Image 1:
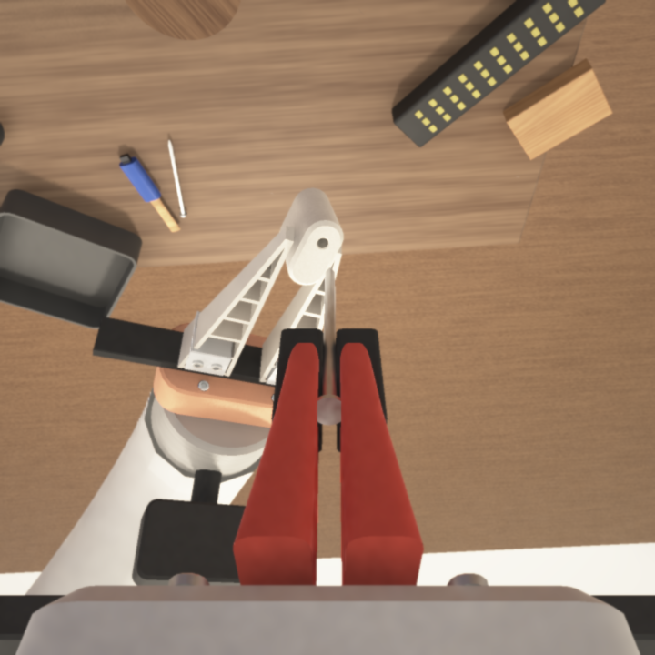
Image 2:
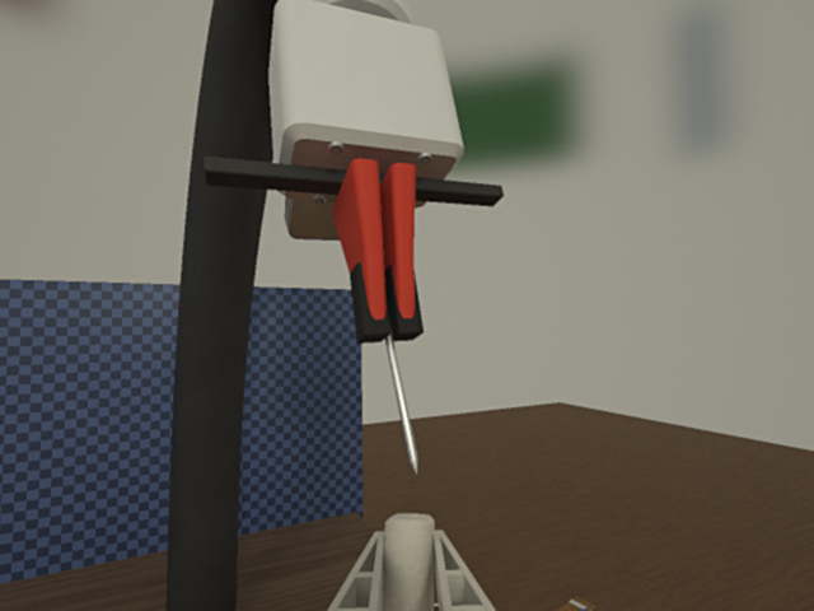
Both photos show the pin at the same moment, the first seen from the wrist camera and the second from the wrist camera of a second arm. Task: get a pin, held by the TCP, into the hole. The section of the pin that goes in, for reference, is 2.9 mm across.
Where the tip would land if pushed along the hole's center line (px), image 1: (323, 249)
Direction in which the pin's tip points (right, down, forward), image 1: [0.00, -0.46, 0.89]
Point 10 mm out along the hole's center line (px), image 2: (413, 479)
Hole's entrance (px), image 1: (323, 243)
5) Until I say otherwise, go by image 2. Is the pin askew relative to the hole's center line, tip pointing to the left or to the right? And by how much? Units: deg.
Right, 14°
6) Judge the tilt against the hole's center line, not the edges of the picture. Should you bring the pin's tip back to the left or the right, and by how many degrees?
The left, 14°
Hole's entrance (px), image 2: (412, 515)
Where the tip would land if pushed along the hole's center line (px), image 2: (415, 515)
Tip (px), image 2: (416, 474)
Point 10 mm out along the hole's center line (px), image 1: (328, 259)
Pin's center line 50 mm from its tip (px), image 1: (329, 349)
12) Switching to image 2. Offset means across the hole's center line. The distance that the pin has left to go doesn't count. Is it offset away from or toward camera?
Toward
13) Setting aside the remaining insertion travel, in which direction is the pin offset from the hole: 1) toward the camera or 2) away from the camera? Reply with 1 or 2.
1
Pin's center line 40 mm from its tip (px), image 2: (392, 355)
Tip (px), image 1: (329, 268)
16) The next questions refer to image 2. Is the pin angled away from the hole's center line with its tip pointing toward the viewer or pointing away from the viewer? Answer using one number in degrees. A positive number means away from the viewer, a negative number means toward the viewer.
-5
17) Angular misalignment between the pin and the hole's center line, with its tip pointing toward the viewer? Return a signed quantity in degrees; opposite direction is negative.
5
